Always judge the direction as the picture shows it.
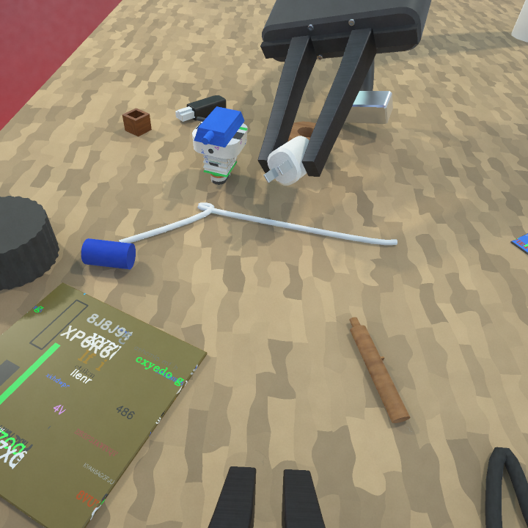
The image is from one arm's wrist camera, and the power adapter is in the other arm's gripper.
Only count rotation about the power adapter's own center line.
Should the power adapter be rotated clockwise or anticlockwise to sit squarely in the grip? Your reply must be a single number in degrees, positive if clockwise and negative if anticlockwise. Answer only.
28
